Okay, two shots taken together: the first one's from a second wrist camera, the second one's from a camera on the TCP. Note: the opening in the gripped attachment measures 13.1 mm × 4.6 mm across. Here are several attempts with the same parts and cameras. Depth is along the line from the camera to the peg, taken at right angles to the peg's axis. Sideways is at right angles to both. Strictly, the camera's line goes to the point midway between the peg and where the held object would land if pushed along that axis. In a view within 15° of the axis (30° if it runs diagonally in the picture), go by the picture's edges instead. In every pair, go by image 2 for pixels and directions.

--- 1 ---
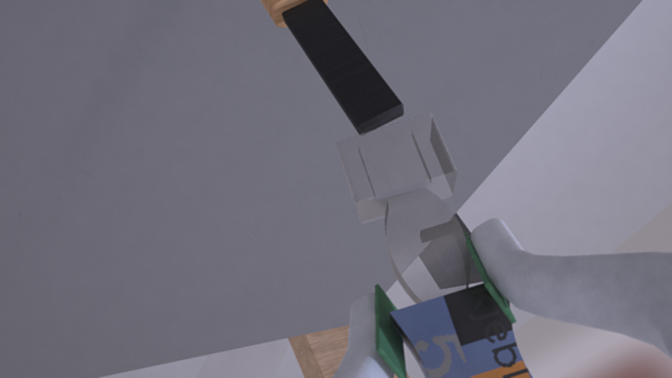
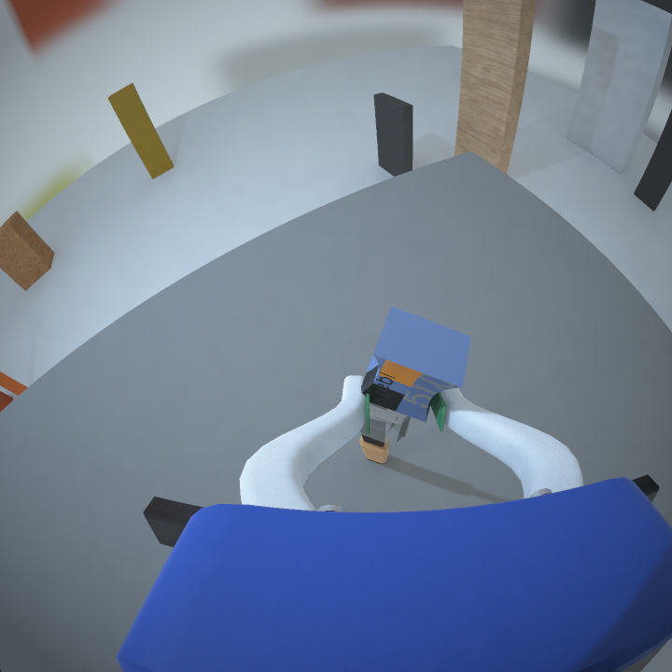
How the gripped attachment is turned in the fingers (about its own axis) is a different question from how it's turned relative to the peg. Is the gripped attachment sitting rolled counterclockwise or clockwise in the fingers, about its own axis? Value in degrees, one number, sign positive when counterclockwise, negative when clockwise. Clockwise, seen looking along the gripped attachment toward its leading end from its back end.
-19

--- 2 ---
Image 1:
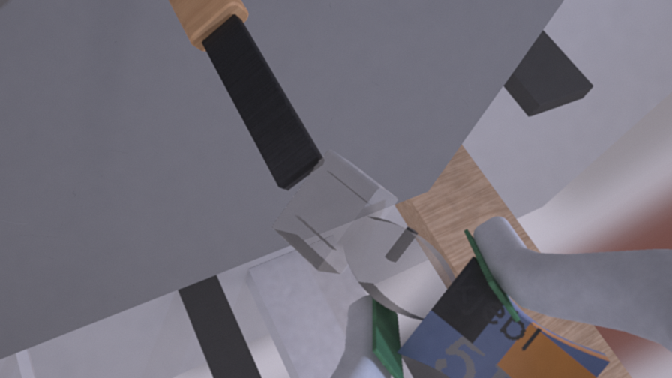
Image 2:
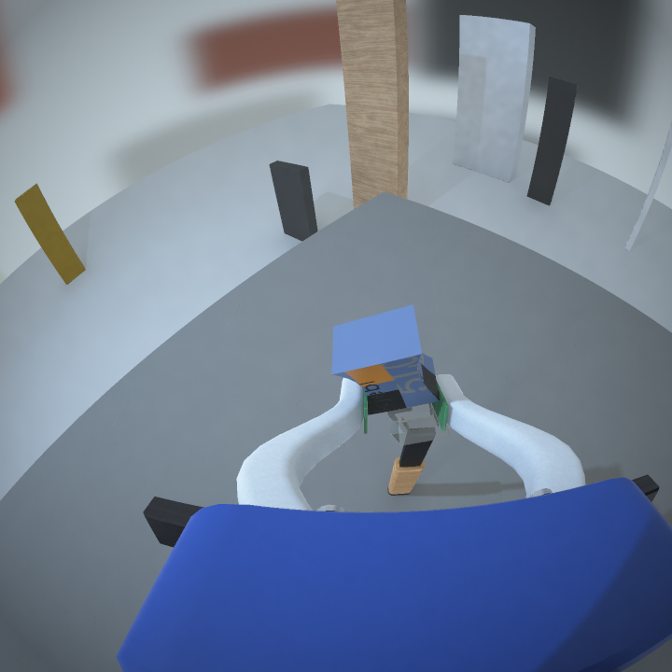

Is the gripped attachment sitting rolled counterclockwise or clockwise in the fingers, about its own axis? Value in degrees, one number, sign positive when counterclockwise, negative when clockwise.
2
